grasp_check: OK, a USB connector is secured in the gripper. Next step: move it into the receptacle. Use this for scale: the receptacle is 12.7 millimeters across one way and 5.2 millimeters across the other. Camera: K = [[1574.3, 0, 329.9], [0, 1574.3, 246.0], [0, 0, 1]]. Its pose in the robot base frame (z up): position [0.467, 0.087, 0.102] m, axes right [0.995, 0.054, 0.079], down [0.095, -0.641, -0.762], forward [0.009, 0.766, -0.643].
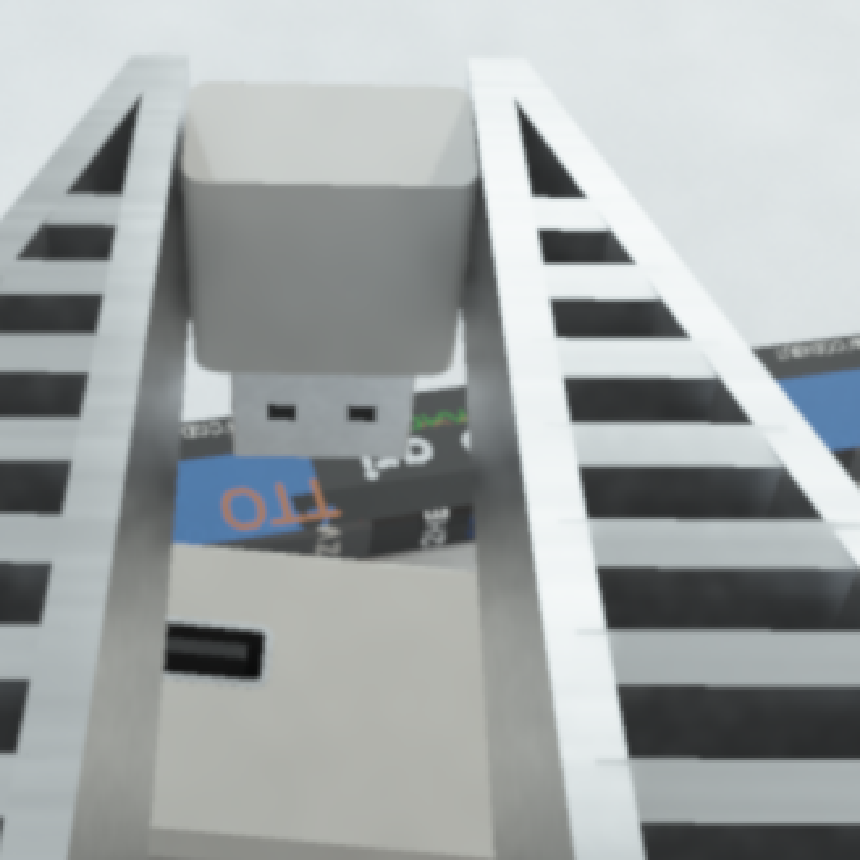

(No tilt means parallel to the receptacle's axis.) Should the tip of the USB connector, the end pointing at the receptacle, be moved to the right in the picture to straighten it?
No
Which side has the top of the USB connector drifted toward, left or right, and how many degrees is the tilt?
Left, 3.0°
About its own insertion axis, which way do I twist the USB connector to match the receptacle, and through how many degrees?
Clockwise, through 3.3 degrees.
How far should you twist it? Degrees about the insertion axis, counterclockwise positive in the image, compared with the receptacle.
-3.3
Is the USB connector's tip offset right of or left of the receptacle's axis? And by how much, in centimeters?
right, 0.88 cm
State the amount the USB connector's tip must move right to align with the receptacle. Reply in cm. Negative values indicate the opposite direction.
-0.88
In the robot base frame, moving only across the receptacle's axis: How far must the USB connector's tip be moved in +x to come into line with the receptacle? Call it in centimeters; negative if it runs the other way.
-0.90
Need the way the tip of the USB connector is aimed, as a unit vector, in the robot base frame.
[0.05, 0.18, -0.98]
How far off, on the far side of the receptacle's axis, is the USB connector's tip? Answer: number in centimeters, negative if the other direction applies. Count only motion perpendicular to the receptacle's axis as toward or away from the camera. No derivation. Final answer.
-0.59
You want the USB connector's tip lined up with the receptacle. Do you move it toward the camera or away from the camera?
away
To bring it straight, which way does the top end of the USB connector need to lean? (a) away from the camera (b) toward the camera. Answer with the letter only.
a
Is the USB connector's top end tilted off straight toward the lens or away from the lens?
Toward the lens, 10.1 degrees.
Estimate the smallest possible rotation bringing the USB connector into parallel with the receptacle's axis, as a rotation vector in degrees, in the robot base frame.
[-10, 3, 0]
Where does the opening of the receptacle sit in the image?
(190,649)
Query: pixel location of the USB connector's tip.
(320,431)
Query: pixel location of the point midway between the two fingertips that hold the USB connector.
(327,134)
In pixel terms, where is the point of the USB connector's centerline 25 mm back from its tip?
(328,192)
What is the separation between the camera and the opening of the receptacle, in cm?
14.1 cm
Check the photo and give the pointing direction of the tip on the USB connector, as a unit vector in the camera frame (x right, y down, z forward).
[-0.02, 0.64, 0.77]
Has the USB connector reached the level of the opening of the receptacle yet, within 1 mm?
no
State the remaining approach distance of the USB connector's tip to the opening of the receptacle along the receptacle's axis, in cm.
3.47 cm
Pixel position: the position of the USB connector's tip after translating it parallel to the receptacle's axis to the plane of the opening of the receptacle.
(289,715)
